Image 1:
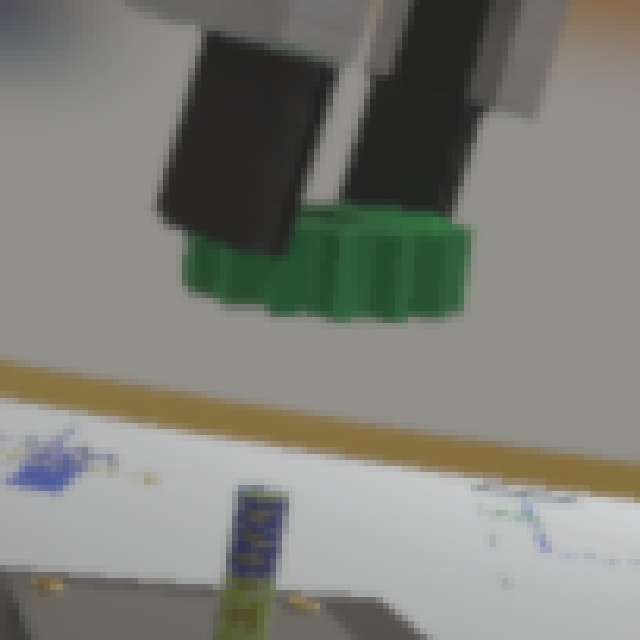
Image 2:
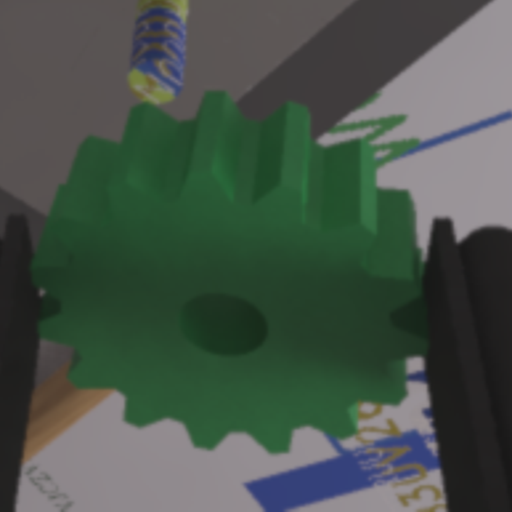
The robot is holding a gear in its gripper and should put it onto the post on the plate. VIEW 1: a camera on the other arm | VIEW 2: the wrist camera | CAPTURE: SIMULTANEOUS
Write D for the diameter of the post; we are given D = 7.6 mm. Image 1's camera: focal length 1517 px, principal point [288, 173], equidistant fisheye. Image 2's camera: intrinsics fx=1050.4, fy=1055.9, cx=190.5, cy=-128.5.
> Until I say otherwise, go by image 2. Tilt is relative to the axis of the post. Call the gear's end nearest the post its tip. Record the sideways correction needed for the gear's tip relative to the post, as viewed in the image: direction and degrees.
Left, 7°
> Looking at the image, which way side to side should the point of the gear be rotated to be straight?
Left
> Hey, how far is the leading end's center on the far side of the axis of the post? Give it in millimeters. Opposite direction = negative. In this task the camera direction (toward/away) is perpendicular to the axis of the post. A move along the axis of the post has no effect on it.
-1.9
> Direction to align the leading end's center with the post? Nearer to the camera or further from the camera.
further
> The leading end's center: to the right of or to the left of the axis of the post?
right
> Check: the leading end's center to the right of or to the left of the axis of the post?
right
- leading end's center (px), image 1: [323, 296]
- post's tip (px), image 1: [264, 491]
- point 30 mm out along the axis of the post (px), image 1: [297, 284]
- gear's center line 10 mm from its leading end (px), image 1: [329, 229]
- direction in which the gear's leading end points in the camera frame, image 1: [-0.09, 0.99, 0.09]
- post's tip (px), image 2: [155, 82]
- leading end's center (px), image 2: [235, 236]
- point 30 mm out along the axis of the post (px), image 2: [140, 256]
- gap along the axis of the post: 28.3 mm
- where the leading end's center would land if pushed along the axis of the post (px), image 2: [232, 74]
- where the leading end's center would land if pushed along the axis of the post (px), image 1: [292, 482]
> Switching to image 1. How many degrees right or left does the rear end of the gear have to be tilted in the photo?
4° right.
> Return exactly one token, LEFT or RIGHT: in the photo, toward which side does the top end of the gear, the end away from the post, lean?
LEFT
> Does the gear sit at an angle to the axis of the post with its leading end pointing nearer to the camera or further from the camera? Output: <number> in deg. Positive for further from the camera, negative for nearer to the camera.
5
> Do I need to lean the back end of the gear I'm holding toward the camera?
No.
